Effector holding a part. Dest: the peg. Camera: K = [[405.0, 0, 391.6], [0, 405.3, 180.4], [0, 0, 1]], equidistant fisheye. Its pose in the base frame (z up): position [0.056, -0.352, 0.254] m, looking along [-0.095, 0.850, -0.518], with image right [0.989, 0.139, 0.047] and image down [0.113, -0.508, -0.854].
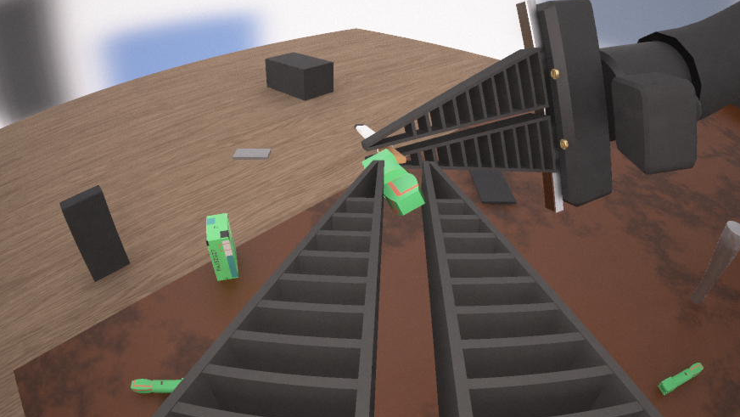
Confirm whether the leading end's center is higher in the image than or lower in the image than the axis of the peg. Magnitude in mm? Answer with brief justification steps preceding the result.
Leading end at (378, 162), peg at (397, 160)
Gap along the axis ≈ 0.2 mm
Pushed straight on, it lands at (377, 162)
Its miss has a component of 1.8 px toward the bottom of the picture
Scale that way ≈ 2.77 px/mm
Offset = 1.8 / 2.77 = 0.6 mm
Final answer: 0.6 mm lower
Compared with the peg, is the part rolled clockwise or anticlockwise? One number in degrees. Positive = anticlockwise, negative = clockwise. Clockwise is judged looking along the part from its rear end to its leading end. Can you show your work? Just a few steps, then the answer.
Across its leading end, its midline runs from (365, 169) to (390, 156)
Matched to the peg, that would run from (363, 163) to (392, 162)
So it's rolled about 27° anticlockwise
Final answer: 27
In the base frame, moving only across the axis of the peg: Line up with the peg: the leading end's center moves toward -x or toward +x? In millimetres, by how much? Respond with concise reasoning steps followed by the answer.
Move to the right ≈ 7.2 mm, along [0.95, 0.31, -0.01]
Move toward the bottom of the picture ≈ -0.7 mm, along [0.09, -0.30, -0.95]
x: 7.2 × 0.95 + -0.7 × 0.09 = 6.8 mm
Final answer: 6.8 mm +x
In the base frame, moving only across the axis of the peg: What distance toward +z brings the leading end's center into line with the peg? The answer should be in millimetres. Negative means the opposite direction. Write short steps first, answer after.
Move to the right ≈ 7.2 mm, along [0.95, 0.31, -0.01]
Move toward the bottom of the picture ≈ -0.7 mm, along [0.09, -0.30, -0.95]
z: 7.2 × -0.01 + -0.7 × -0.95 = 0.6 mm
Final answer: 0.6
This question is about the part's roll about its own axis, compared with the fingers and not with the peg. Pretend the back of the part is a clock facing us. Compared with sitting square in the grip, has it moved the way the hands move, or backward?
It has moved backward, 28°.
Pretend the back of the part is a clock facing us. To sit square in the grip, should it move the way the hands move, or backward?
It should move the way the hands move, 28°.
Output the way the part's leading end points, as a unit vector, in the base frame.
[-0.29, 0.90, -0.32]
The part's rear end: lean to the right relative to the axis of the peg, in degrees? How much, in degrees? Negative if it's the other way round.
0
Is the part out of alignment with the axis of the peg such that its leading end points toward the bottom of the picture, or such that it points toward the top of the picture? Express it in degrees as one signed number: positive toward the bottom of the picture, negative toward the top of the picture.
0
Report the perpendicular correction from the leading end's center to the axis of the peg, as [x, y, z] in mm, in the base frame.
[6.8, 2.4, 0.6]
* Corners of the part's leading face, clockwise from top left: (361, 161), (386, 148), (394, 163), (369, 177)
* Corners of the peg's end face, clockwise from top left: (389, 157), (406, 156), (406, 163), (389, 163)
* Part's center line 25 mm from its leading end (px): (390, 178)
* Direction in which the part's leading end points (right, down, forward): [-0.18, -0.22, 0.96]
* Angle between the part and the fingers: 18°
